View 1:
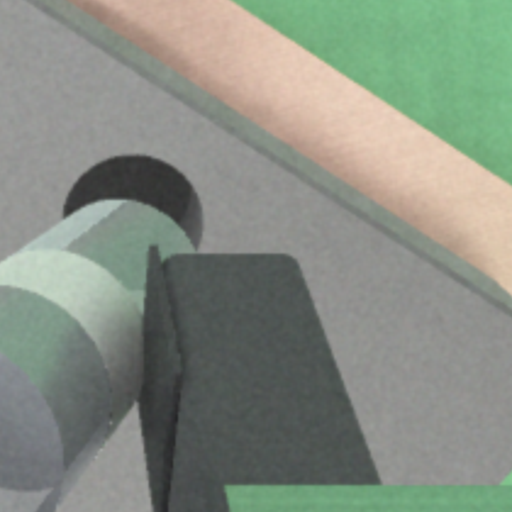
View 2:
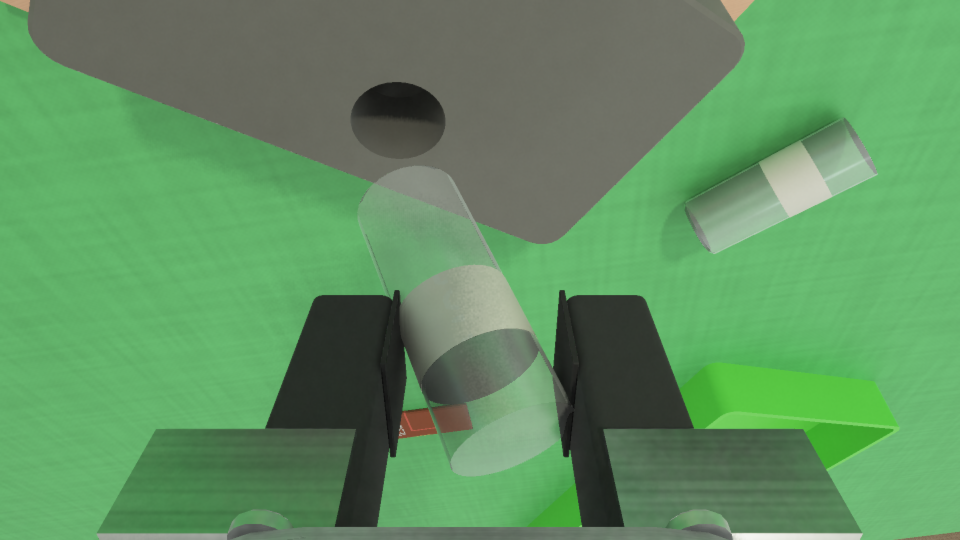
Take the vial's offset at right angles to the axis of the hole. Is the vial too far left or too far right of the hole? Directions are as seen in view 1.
left
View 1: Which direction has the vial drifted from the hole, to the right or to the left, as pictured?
It has drifted to the left.
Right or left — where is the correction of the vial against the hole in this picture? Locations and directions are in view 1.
Right
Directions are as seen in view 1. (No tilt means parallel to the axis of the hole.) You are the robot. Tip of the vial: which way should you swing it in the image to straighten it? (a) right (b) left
b
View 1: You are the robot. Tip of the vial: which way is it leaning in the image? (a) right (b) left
a
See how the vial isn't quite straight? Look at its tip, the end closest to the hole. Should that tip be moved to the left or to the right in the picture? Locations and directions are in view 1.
Left
